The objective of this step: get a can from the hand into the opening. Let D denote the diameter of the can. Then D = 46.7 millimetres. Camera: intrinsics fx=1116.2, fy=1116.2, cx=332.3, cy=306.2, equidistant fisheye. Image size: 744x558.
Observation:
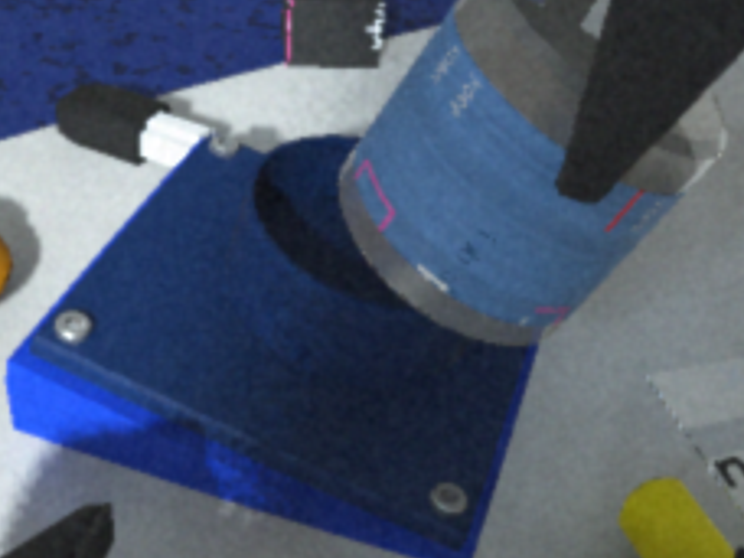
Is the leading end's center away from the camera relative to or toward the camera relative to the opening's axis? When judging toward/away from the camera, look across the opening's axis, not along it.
toward

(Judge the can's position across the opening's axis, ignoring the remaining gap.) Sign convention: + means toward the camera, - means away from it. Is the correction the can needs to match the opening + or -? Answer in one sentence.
The correction is -.

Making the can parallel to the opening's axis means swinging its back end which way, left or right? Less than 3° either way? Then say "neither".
left

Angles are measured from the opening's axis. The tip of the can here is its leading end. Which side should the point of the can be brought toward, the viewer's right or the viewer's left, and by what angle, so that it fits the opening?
The viewer's right, 13°
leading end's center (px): [451, 246]
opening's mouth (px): [379, 215]
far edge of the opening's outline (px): [408, 153]
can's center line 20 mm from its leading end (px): [515, 166]
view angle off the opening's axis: 54°
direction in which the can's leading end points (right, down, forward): [-0.48, 0.63, 0.62]
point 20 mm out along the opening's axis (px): [411, 131]
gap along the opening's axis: 11 mm
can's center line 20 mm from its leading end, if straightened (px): [490, 155]
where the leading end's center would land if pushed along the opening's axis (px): [430, 291]
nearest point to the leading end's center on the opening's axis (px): [396, 170]
